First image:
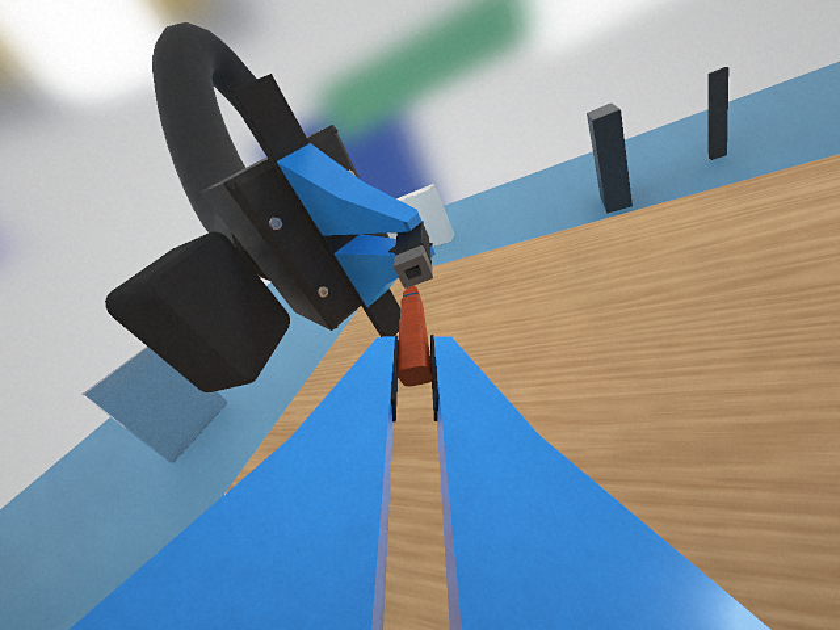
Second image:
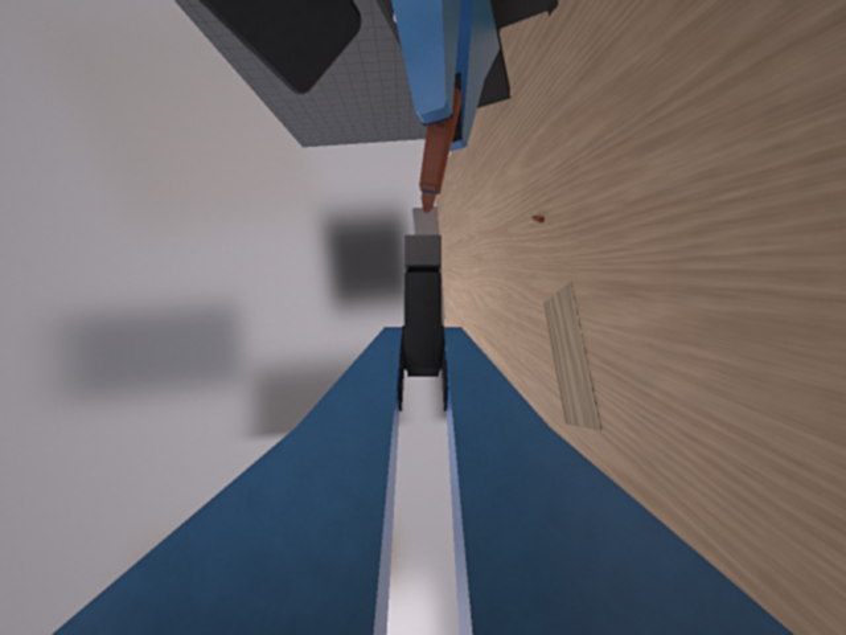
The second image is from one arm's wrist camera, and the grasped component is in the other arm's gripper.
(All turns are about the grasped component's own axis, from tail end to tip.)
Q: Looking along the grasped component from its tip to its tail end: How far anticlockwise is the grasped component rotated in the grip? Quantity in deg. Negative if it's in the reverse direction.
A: -18
